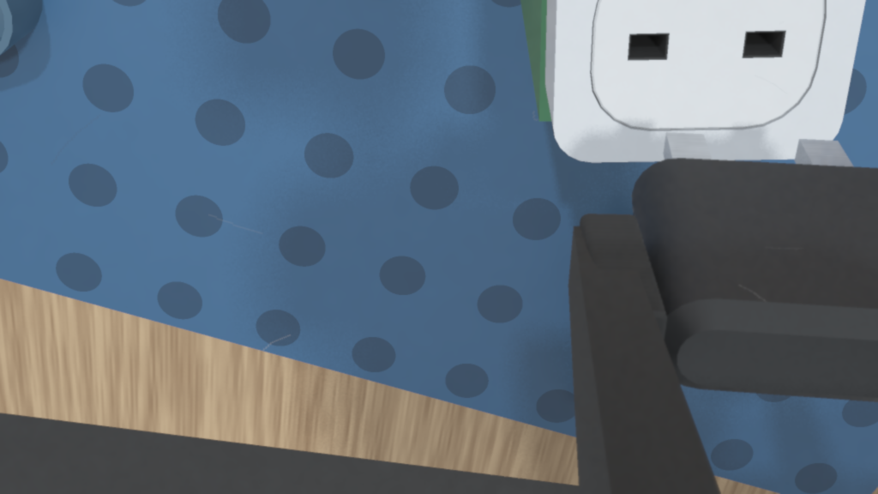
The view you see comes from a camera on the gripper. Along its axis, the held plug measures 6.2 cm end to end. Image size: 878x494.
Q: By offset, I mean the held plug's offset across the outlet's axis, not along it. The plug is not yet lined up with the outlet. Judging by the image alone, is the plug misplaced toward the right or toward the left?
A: Toward the right
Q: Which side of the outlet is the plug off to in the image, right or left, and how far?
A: Right, 2 mm
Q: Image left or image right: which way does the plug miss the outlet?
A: Image right
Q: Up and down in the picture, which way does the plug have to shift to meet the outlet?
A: Up
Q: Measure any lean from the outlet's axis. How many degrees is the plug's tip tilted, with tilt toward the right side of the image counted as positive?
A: 4°
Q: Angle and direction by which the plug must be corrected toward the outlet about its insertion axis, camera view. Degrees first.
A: 2° counterclockwise
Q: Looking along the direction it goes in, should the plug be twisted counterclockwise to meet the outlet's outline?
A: Yes.
